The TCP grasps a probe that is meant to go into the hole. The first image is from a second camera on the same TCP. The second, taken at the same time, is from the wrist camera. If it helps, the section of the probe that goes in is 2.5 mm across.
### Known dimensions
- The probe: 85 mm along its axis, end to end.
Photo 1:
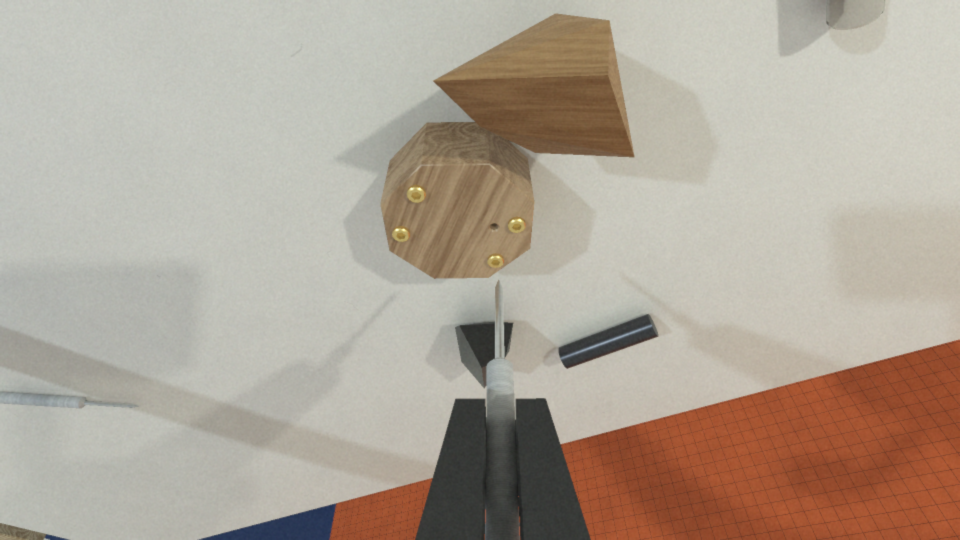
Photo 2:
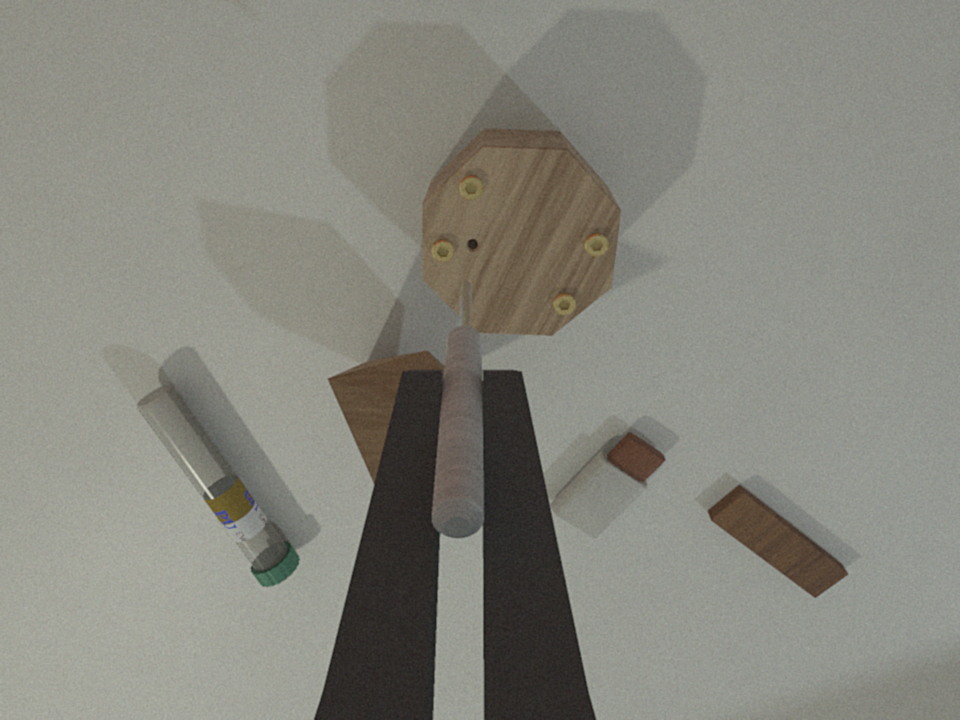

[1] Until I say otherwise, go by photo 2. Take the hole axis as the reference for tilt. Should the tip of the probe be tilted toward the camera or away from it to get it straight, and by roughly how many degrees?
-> Away from the camera, 1.5°

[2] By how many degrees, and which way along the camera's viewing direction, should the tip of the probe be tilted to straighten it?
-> 1.5° away from the camera

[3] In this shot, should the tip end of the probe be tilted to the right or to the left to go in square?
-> It should be tilted to the right.

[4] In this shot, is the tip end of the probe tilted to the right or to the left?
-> It's tilted to the left.

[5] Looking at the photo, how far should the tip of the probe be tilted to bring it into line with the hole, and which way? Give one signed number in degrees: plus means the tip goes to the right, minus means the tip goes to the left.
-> 2.0°
